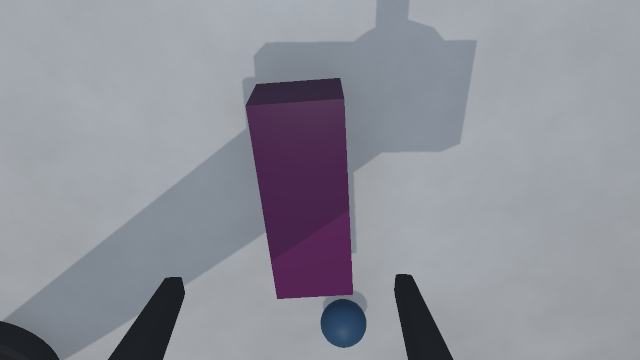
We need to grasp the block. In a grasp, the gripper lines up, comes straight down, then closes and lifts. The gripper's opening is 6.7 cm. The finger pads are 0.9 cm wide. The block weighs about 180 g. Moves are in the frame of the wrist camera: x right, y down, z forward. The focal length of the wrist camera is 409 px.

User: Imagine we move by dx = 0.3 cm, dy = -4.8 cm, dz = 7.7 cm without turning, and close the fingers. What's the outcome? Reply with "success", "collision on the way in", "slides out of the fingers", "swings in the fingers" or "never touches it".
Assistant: success

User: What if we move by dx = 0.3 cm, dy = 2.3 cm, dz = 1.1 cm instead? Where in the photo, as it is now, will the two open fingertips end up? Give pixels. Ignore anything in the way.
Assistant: [204, 345] and [399, 342]
